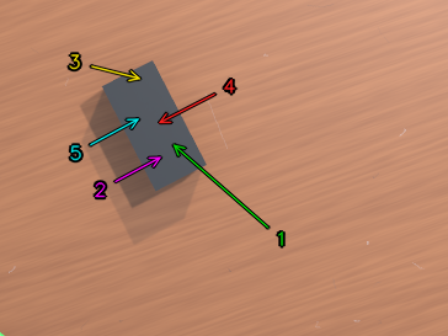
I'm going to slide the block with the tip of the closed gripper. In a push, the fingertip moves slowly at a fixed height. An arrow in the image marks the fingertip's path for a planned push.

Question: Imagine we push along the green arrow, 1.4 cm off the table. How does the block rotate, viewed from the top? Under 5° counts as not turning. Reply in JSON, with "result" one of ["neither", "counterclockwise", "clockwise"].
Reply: {"result": "neither"}
